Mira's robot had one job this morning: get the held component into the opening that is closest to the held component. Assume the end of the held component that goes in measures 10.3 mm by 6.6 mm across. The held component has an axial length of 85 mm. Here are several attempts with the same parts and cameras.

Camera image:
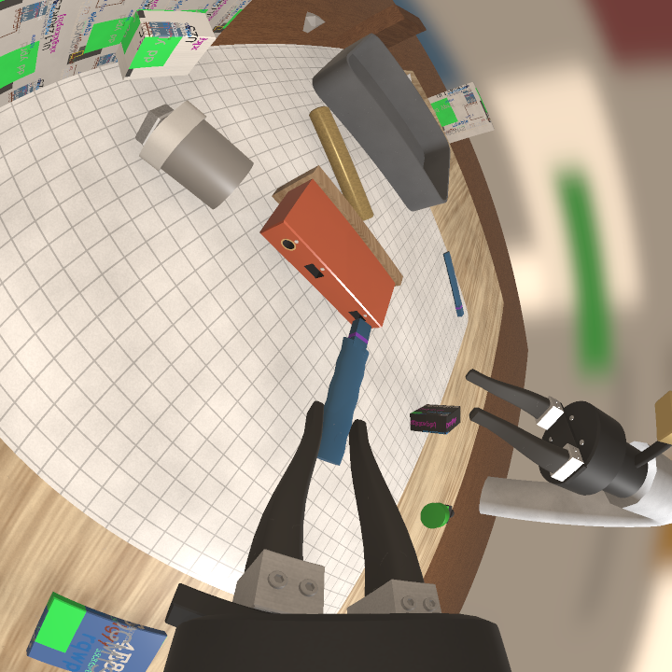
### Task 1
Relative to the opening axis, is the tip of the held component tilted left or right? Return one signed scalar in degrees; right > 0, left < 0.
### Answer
-4
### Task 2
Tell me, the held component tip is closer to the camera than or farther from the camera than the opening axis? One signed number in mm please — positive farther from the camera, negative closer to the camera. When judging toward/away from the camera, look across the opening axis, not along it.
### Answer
+2
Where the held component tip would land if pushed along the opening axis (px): (363, 320)
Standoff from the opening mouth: 3 mm

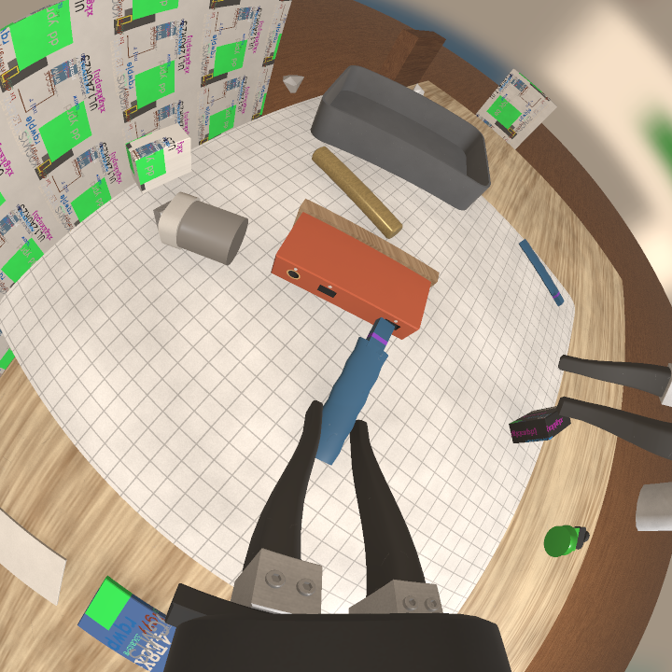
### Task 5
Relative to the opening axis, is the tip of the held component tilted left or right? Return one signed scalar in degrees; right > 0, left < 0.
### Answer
+7
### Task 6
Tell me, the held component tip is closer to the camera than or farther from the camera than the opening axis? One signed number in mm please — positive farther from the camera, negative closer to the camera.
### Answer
-3
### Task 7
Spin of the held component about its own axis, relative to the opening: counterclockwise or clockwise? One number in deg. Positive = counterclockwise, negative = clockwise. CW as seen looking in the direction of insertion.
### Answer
-5
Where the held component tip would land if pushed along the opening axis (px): (386, 320)
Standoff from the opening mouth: 2 mm

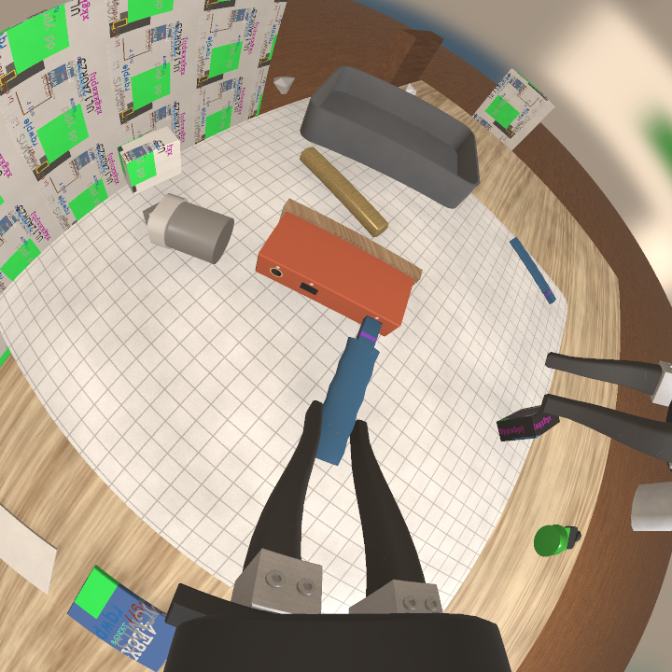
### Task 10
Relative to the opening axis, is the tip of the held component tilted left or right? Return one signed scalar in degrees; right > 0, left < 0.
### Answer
0
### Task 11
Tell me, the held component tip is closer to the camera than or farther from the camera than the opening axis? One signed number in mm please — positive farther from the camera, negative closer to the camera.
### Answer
0
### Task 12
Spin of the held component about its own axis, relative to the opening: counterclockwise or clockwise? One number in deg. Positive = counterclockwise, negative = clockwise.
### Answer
0
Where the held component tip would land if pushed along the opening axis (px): (372, 321)
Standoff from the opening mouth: 0 mm

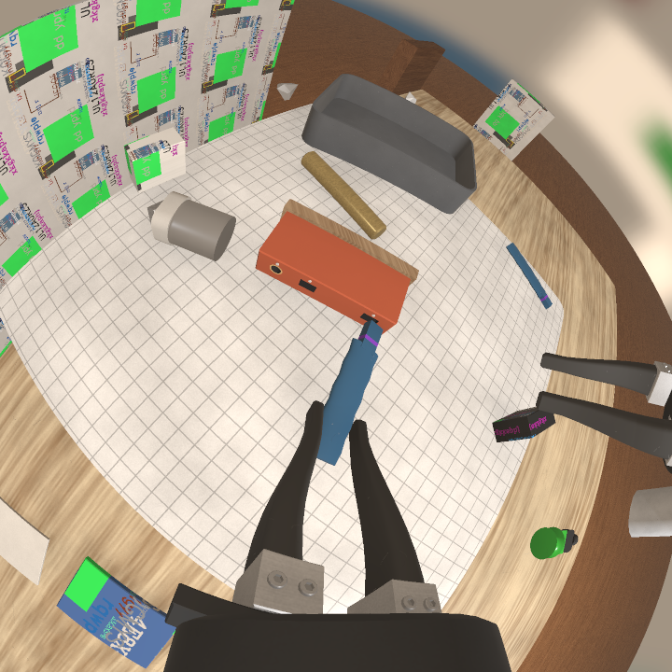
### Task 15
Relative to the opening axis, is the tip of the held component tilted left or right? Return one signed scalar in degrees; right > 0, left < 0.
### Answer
+1
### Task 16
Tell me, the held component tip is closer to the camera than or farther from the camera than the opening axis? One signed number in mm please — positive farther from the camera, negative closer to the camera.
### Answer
+1
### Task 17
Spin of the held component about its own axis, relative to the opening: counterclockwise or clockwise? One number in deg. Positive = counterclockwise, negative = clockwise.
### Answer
-16
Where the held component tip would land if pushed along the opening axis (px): (375, 322)
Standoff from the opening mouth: 2 mm

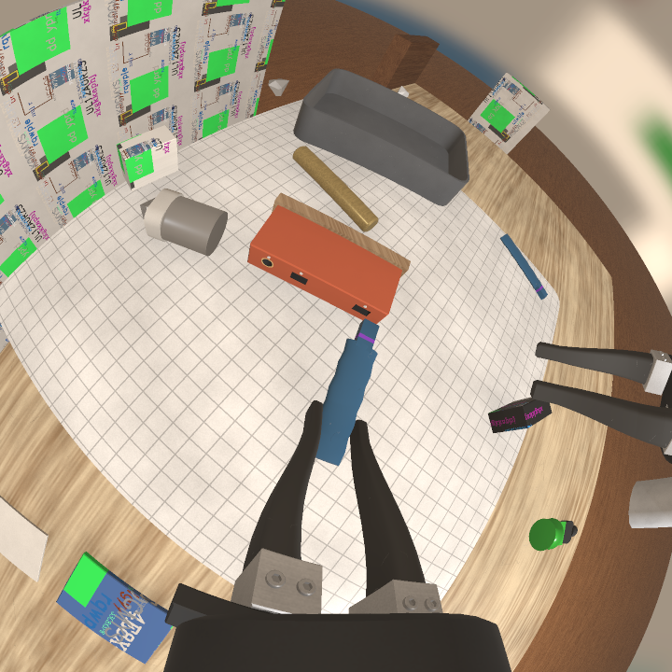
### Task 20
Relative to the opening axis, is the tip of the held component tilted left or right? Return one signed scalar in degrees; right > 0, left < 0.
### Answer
-1
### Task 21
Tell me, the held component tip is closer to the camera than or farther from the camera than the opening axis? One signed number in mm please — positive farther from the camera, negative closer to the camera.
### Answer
+2
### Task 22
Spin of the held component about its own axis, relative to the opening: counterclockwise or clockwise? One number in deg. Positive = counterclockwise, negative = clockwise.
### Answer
0
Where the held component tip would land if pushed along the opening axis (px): (372, 316)
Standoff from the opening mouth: 6 mm

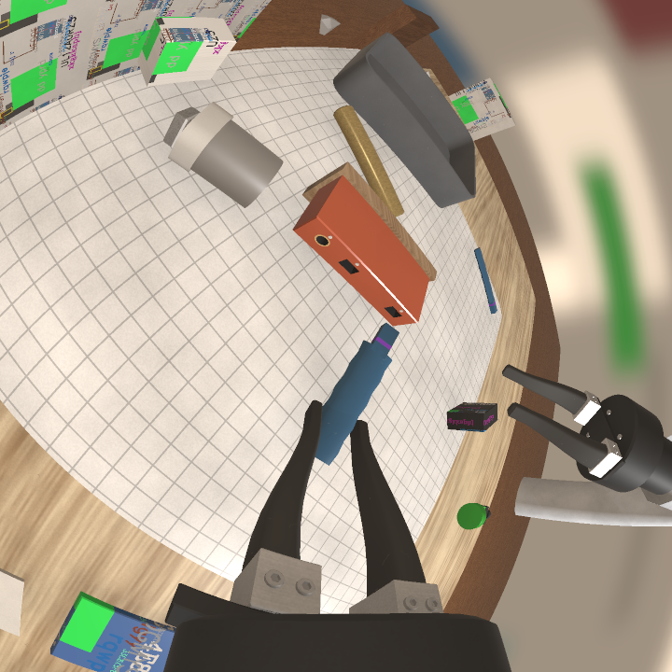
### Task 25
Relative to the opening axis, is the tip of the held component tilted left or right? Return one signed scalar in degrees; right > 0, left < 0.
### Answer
+11
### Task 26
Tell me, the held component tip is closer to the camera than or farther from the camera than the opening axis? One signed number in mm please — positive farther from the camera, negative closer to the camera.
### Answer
0
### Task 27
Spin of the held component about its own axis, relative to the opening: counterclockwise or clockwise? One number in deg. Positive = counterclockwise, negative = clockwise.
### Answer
+26
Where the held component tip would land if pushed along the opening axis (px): (395, 313)
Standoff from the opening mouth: 11 mm
